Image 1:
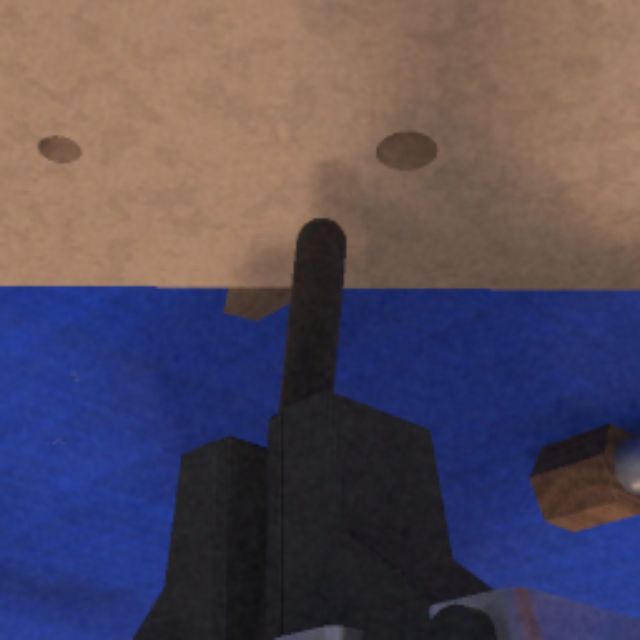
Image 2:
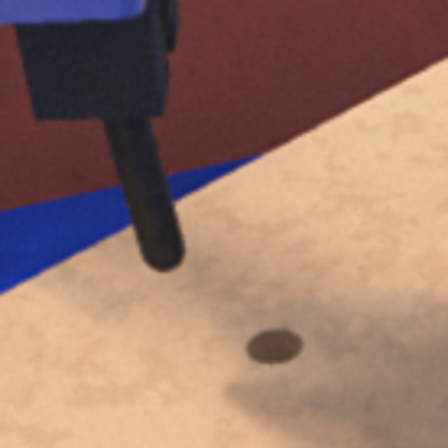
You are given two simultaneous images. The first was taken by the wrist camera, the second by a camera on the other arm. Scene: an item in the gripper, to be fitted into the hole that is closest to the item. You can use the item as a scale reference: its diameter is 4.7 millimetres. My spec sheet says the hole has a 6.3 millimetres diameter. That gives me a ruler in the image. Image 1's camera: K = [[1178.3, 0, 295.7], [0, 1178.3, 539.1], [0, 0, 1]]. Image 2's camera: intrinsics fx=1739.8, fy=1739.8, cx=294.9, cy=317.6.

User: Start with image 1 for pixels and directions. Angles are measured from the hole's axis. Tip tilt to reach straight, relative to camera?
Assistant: 5° toward the camera.
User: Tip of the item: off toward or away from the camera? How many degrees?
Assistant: Away, 5°
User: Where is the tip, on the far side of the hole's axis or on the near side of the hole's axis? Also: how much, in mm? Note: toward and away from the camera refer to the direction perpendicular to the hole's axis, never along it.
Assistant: 5.9 mm to the near side
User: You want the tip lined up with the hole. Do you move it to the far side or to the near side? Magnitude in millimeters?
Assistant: 5.9 mm to the far side
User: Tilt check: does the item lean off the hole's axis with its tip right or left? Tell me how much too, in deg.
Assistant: 4 degrees right
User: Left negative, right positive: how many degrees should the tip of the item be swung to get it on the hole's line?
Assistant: -4°
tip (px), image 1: (323, 223)
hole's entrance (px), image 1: (406, 151)
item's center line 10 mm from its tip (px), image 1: (314, 313)
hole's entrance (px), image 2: (274, 346)
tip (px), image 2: (168, 267)
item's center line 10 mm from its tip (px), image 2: (145, 187)
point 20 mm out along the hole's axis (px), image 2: (256, 192)
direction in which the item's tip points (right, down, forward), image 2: [0.19, 0.80, 0.57]
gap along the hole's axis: 12.3 mm
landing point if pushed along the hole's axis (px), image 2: (183, 360)
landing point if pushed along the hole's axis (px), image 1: (325, 114)
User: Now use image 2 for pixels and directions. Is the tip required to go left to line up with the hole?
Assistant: no
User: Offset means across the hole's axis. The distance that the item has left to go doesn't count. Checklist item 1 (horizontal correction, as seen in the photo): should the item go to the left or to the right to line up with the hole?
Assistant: Right
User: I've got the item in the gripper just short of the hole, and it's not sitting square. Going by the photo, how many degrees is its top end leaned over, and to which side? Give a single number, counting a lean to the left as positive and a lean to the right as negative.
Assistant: 6°
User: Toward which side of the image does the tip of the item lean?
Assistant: Right
